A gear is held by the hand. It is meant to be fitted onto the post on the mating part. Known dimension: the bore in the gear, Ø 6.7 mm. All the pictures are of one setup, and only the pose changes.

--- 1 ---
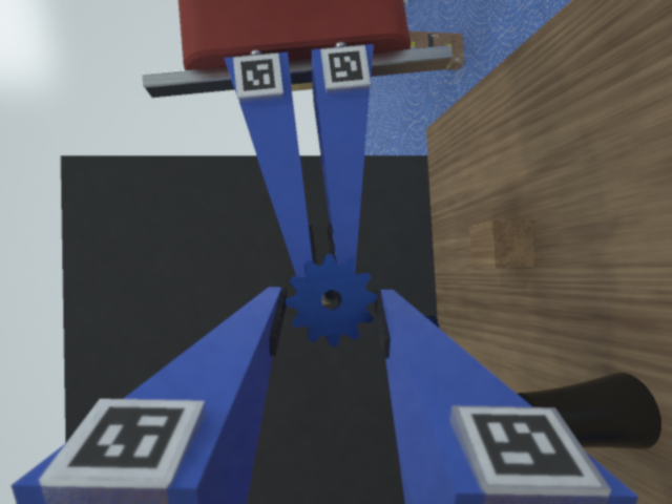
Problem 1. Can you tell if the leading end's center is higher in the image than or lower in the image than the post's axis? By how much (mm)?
Lower, 2 mm
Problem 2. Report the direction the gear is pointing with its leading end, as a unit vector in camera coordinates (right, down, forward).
[-0.08, 0.12, 0.99]

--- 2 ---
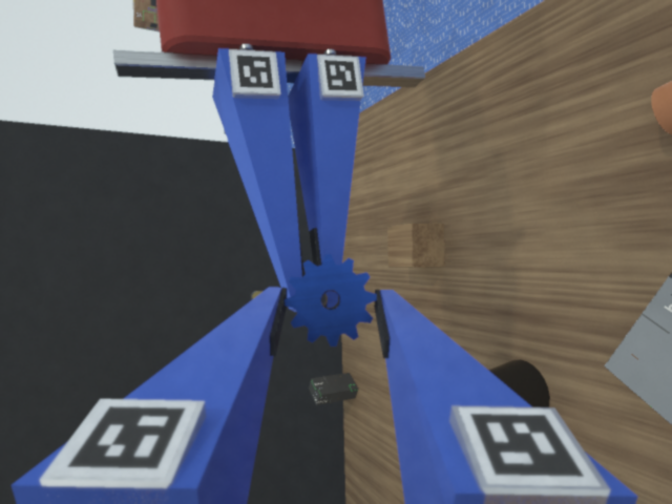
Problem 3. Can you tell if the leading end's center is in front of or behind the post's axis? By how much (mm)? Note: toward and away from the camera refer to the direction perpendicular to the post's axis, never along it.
Behind, 2 mm
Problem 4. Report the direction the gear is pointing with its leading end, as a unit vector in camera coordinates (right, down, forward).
[-0.01, 0.12, 0.99]

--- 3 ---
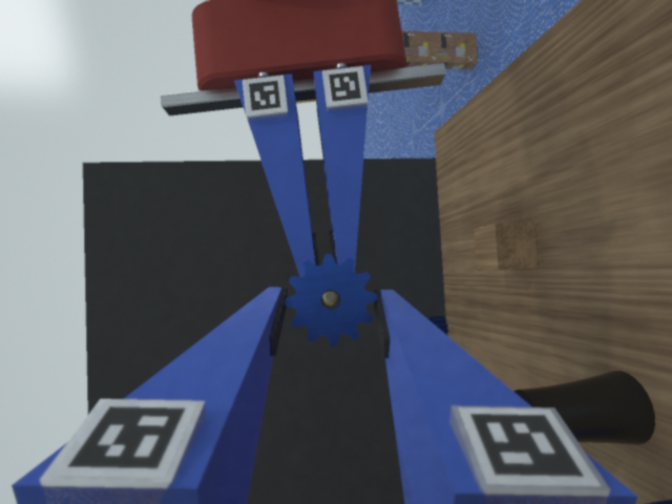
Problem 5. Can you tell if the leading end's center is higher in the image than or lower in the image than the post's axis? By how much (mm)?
Lower, 2 mm
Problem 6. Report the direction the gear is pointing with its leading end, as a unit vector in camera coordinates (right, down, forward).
[-0.02, 0.13, 0.99]

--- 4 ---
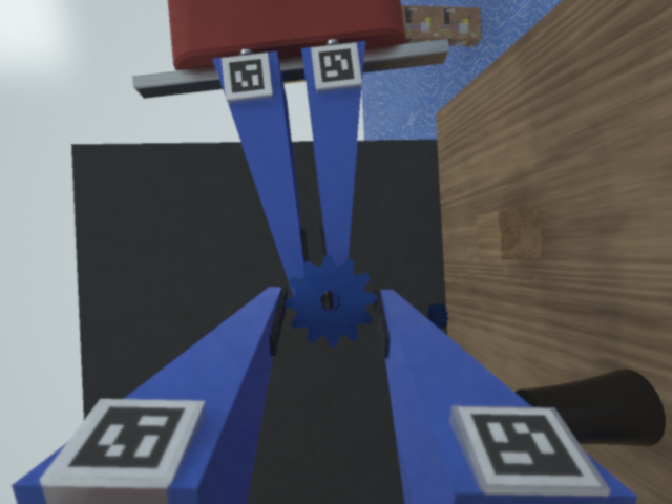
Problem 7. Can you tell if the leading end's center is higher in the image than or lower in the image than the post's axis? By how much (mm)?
0 mm
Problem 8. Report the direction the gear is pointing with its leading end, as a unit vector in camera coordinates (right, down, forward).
[-0.01, 0.08, 1.00]

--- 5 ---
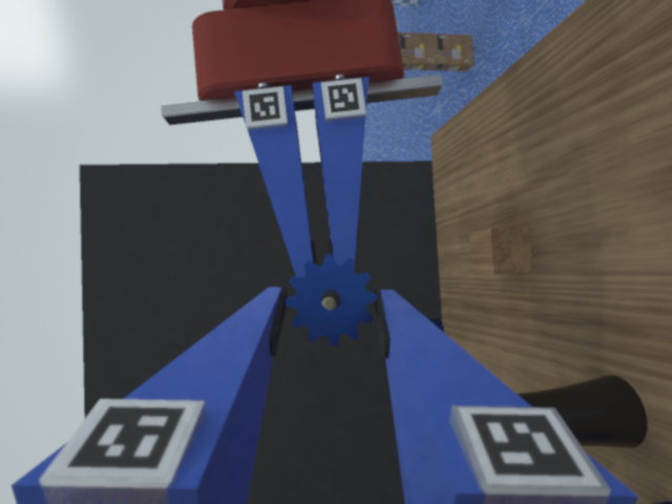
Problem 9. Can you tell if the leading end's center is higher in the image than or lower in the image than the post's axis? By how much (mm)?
Higher, 1 mm
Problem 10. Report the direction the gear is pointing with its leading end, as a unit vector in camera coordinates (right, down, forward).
[-0.06, 0.12, 0.99]

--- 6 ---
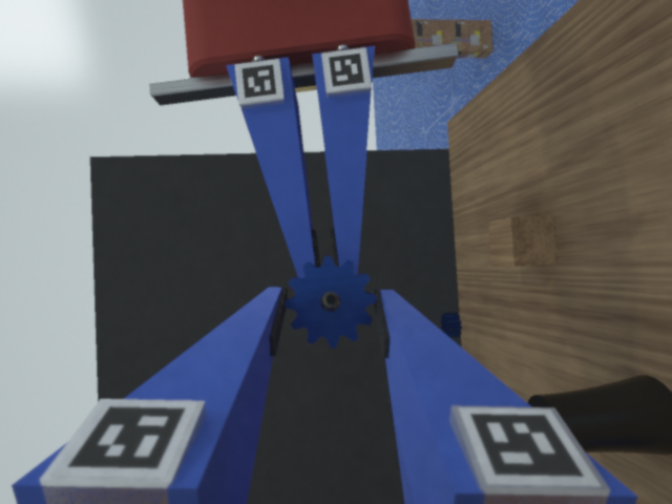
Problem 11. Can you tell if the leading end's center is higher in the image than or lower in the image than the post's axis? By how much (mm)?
0 mm
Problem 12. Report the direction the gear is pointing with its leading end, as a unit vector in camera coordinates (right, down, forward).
[0.00, 0.03, 1.00]

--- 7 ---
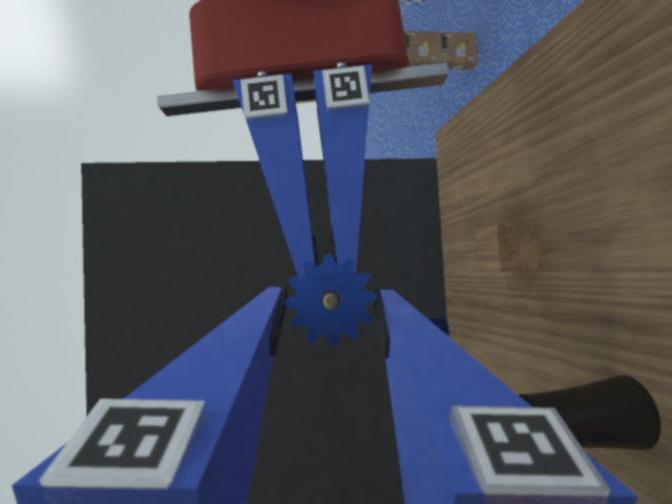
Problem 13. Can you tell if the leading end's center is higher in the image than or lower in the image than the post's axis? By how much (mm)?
0 mm
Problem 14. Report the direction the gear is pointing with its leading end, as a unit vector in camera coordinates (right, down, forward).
[-0.01, 0.12, 0.99]

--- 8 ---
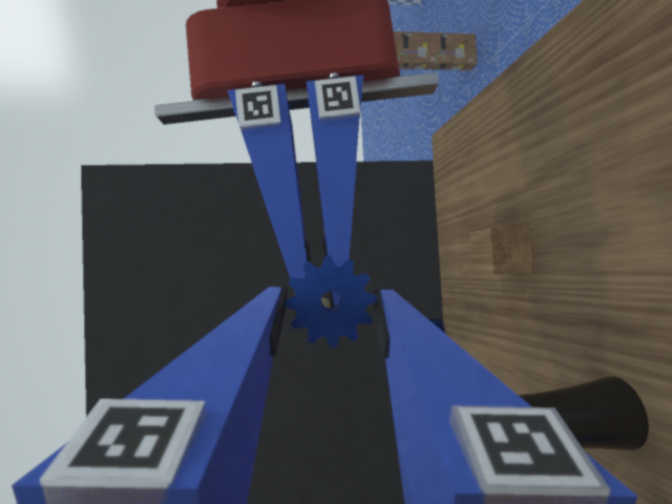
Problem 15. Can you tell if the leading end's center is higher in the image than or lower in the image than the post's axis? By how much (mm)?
Higher, 2 mm
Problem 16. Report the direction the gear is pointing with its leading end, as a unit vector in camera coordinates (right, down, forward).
[-0.01, 0.05, 1.00]
